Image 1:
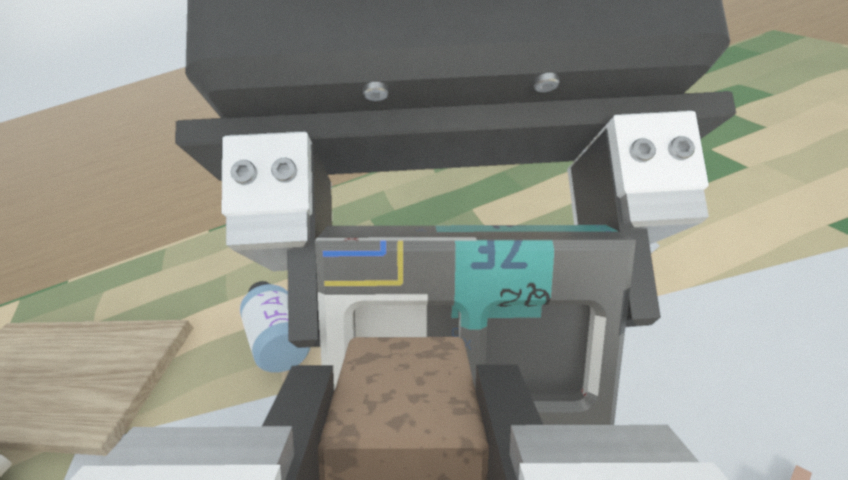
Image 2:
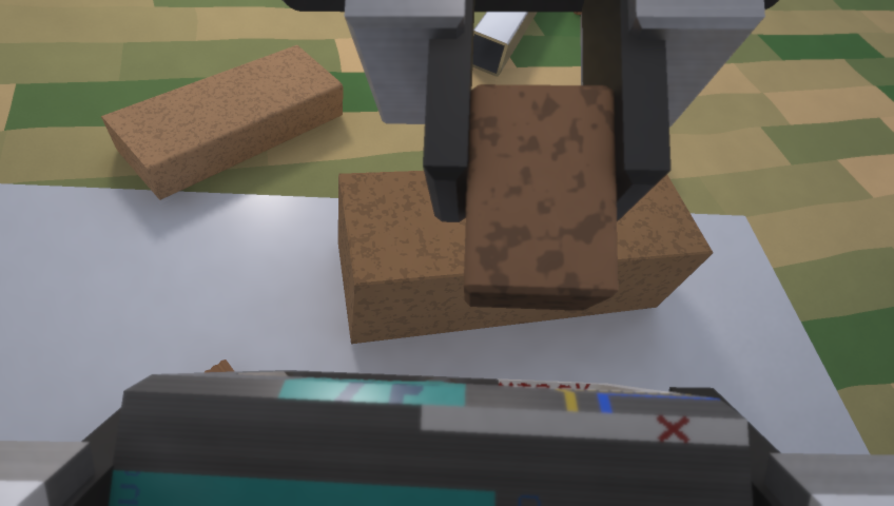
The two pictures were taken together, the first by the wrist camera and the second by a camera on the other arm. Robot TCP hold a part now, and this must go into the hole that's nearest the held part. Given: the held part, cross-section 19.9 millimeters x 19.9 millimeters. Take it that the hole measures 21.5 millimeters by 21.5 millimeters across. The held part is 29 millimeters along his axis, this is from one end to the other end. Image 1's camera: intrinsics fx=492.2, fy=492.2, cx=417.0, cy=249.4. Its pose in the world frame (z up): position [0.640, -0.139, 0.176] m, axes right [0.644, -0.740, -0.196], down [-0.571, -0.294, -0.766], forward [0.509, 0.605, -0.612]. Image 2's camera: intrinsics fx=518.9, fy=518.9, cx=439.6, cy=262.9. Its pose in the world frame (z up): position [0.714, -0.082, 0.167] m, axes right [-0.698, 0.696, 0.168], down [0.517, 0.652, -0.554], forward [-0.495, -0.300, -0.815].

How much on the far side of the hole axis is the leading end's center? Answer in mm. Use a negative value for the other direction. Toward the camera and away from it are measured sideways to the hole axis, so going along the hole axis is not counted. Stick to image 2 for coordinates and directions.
0
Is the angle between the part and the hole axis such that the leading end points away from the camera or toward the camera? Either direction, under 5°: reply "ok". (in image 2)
ok
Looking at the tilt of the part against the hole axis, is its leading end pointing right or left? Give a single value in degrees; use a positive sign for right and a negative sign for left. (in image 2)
0
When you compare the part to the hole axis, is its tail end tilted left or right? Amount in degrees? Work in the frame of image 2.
0°
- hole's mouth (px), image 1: (406,358)
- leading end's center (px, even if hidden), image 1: (406,387)
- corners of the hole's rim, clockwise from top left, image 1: (350,308), (461,307), (459,406), (354,406)
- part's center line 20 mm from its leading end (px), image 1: (404,462)
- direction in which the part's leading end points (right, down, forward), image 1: [-0.01, -0.25, 0.97]
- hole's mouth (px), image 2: (532,383)
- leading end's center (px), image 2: (532,302)
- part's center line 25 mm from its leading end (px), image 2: (533,141)
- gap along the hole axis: 12 mm
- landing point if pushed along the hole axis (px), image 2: (531,383)
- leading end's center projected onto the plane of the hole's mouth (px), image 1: (407,356)
